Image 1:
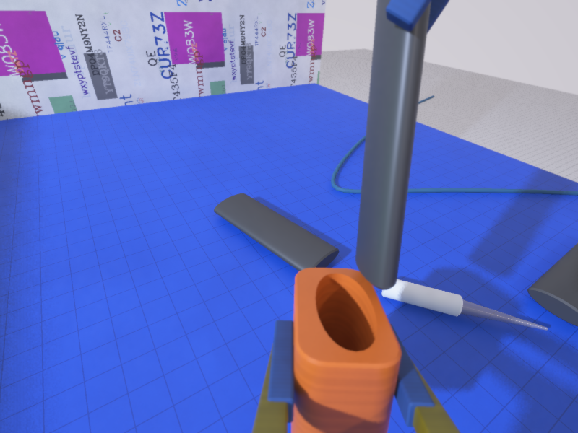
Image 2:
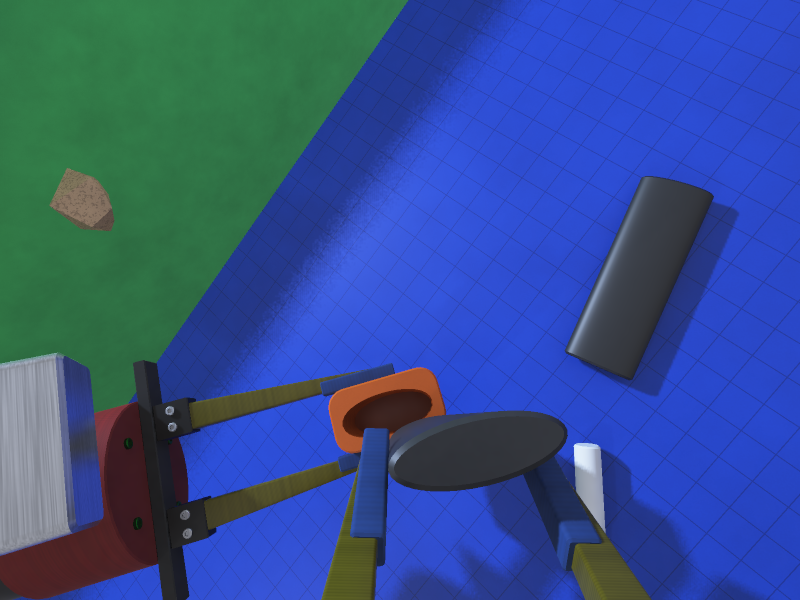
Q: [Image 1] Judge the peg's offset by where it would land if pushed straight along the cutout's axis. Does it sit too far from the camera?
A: Yes.
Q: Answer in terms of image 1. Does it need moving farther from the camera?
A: No.
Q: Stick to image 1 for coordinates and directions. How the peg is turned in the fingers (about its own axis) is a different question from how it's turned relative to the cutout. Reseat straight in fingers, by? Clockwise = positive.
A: +14°
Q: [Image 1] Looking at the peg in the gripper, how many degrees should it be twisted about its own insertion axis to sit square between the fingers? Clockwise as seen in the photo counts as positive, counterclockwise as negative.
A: 14°
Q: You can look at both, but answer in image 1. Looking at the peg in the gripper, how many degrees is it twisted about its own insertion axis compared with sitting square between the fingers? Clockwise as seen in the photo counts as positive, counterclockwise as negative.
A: -14°
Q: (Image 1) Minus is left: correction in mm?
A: -9 mm
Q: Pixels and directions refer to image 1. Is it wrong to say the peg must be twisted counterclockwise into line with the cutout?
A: No
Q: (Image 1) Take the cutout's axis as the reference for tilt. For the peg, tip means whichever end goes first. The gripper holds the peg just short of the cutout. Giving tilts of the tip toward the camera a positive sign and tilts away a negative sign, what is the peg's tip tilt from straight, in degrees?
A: +4°
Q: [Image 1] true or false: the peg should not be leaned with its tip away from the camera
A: false
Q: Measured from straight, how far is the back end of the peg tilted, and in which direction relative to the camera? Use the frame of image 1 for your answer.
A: 4°, away from the camera
